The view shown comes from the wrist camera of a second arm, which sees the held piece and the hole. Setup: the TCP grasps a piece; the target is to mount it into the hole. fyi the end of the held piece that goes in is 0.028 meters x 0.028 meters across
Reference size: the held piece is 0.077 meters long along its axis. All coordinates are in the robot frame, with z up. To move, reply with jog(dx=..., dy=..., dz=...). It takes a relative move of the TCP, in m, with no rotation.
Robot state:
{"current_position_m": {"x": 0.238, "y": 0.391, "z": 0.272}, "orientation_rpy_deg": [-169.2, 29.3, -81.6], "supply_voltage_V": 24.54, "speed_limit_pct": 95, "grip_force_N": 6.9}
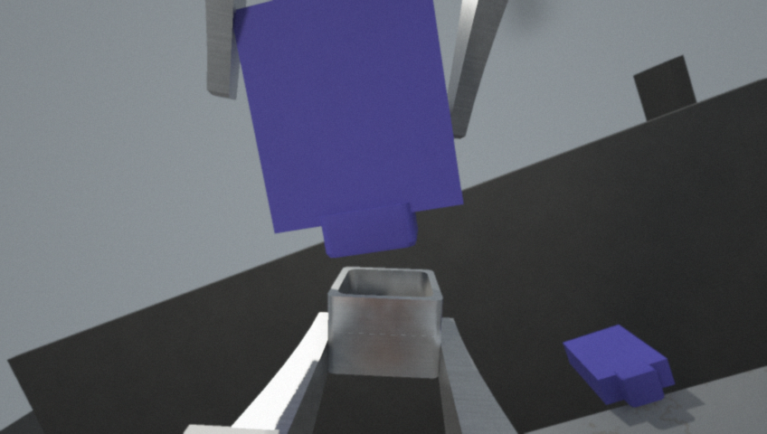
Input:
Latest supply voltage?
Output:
24.54 V
